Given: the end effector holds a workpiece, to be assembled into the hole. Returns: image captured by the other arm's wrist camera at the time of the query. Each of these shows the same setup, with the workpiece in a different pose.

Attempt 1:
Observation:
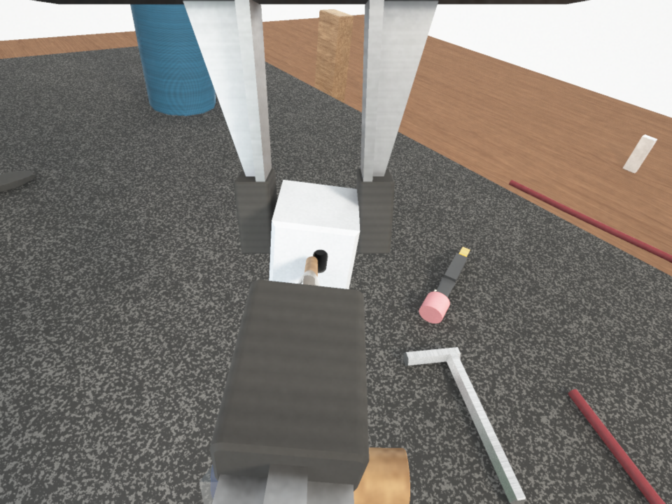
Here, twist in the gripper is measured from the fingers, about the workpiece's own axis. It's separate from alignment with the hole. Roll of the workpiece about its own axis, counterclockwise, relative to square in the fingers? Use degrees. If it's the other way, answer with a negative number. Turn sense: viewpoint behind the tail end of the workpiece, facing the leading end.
7.2
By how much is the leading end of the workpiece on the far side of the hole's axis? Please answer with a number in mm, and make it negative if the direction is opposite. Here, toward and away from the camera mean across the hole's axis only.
1
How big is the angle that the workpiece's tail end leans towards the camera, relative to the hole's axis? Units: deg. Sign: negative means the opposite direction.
10.4
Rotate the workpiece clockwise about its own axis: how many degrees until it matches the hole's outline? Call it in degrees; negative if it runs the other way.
7.1
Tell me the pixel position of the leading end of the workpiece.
(311, 267)
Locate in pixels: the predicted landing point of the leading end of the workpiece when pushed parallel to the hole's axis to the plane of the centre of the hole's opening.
(312, 262)

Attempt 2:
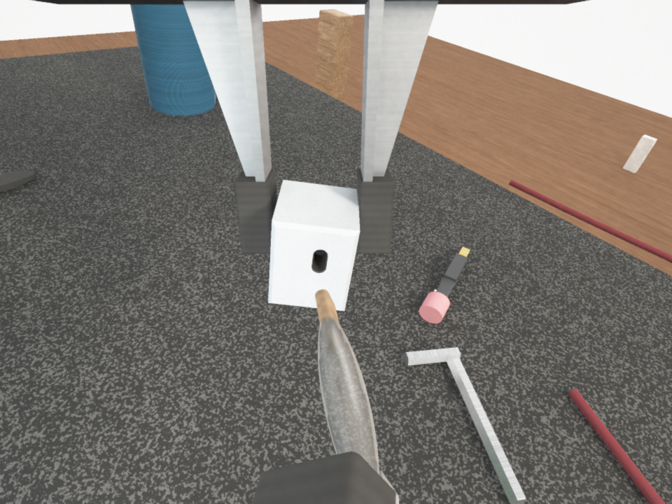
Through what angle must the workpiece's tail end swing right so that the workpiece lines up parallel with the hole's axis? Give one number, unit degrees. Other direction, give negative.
-10.9
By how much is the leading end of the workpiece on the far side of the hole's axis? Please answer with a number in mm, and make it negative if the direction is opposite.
-7
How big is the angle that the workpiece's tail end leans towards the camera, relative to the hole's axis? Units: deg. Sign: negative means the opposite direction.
-1.7
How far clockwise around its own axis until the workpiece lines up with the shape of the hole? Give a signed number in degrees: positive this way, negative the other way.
26.7
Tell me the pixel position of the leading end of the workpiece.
(324, 299)
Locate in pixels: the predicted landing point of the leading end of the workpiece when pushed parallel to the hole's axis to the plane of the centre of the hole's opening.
(328, 240)

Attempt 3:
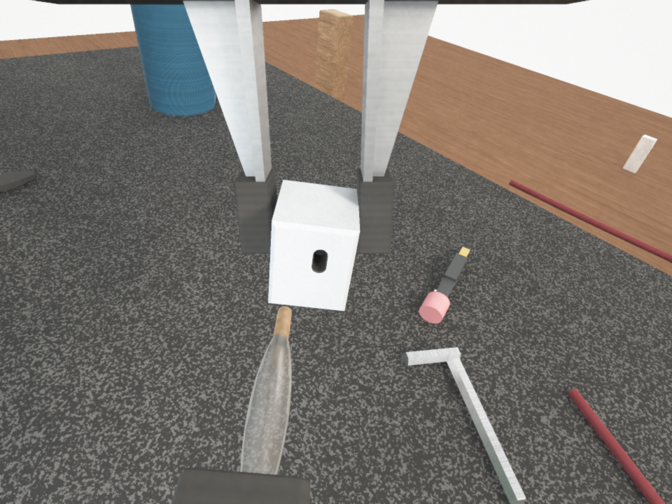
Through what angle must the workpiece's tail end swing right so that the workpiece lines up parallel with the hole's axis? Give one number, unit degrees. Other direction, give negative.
0.0
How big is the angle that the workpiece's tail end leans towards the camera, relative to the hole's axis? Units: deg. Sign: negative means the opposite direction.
-1.6
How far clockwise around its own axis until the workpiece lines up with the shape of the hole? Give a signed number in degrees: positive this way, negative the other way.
0.0
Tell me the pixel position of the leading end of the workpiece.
(284, 316)
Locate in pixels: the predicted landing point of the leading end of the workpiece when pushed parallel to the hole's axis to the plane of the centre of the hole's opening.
(294, 258)

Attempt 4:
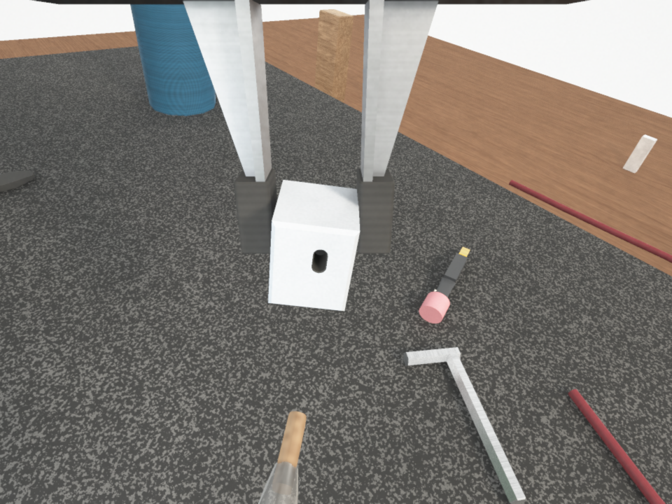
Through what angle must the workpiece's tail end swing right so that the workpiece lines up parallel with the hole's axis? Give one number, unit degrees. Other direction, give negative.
6.9
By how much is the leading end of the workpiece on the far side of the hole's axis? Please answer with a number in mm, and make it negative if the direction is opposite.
-1
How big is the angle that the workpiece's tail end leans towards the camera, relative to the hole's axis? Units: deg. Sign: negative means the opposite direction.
-12.1
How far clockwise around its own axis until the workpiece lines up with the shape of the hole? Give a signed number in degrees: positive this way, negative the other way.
0.0
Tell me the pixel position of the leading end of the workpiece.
(297, 418)
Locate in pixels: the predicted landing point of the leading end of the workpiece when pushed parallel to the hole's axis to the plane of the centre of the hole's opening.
(314, 257)
